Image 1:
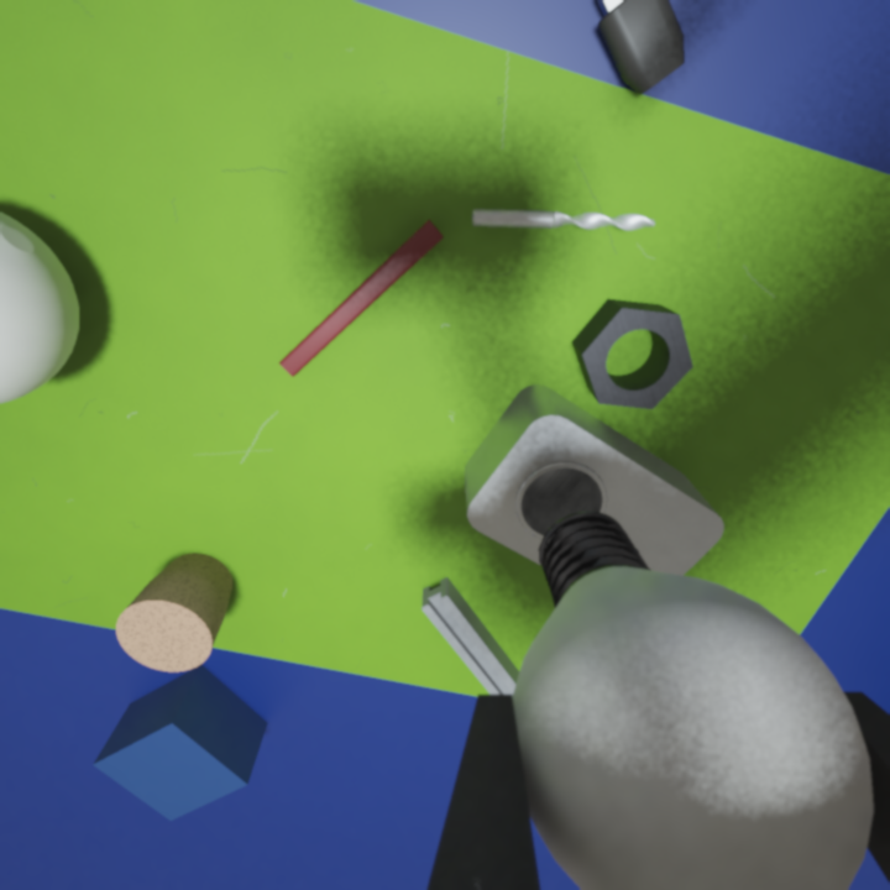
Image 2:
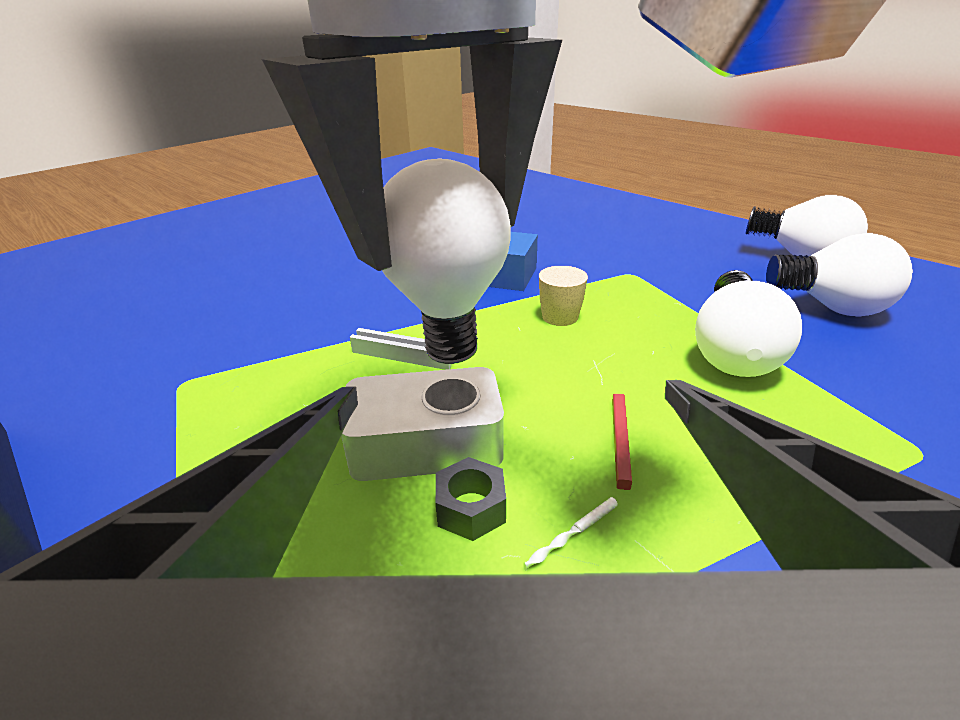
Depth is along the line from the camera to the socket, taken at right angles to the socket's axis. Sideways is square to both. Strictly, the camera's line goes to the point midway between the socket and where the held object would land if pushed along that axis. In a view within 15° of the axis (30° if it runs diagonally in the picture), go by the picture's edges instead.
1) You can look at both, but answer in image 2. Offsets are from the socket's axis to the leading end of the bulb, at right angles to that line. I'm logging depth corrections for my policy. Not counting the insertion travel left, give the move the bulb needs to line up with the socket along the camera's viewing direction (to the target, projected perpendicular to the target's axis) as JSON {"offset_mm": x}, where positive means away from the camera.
{"offset_mm": 2.6}

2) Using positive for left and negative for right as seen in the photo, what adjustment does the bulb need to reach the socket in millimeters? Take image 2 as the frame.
+2.0 mm

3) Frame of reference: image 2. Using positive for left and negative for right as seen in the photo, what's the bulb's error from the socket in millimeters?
-2.0 mm

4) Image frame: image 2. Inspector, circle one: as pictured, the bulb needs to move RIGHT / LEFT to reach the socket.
Left

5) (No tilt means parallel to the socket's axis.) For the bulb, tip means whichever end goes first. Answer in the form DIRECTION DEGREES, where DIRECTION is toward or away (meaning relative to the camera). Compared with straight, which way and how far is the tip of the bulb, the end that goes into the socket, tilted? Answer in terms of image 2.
away 1.5

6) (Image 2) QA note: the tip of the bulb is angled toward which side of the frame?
Right
